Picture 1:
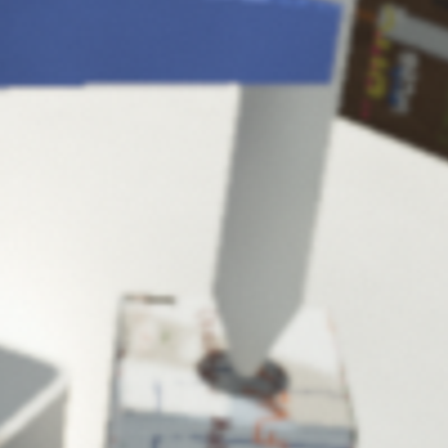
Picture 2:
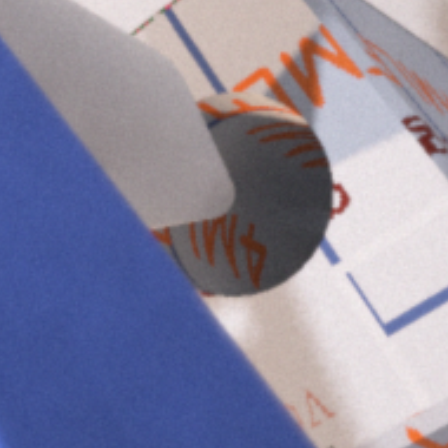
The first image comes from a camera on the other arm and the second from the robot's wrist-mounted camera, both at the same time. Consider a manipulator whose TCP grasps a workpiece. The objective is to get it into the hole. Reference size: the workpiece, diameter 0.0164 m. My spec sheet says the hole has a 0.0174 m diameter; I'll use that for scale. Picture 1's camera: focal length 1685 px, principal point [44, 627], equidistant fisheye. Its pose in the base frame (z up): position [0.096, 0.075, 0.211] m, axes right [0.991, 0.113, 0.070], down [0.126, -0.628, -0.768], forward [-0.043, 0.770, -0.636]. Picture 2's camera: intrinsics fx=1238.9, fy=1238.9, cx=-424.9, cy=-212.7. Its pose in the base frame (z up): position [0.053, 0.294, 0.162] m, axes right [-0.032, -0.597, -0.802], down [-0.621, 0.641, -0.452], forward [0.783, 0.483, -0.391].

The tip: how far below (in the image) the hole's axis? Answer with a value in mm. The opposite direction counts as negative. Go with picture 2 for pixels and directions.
1.0

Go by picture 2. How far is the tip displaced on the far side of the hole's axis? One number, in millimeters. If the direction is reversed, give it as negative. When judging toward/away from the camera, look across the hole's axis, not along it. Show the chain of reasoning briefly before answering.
Picture 2: tip at [211, 194], hole at [228, 190]
Picture 1: tip at [245, 369], hole at [242, 374]
Let g be the gap along the axis, d the offset away from picture 2's camera, and s the offset downward in picture 2
s ≈ 1.0 mm
In picture 2 it looks 1.0 mm out along the axis: 0.58 g + 0.82 d - 0.01 s = 1.0
In picture 1 it looks 0.9 mm out along the axis: 0.86 g + 0.31 d + 0.4 s = 0.9
Solving: g = 0.2 mm, d = 1.1 mm
Answer: 1.1
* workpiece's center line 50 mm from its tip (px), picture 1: [285, 110]
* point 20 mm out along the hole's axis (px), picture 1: [258, 274]
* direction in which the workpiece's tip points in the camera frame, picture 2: [0.80, 0.45, 0.39]
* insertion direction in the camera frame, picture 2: [0.80, 0.45, 0.39]
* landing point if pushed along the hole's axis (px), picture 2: [212, 194]
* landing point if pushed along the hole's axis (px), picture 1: [245, 370]

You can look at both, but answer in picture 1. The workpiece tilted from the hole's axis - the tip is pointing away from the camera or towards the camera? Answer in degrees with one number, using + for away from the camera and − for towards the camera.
0

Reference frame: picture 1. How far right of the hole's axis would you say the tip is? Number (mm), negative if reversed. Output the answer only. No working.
0.3

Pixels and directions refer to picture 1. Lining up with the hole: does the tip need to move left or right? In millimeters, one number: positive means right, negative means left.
-0.3
